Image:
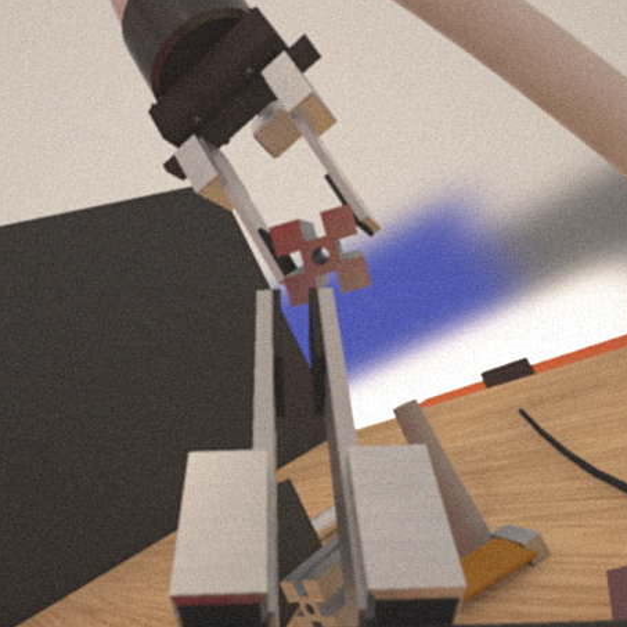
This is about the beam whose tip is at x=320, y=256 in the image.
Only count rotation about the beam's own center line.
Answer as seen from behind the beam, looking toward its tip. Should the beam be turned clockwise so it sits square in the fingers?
yes
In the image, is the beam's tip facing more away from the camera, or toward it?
toward
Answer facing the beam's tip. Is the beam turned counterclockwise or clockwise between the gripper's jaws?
clockwise
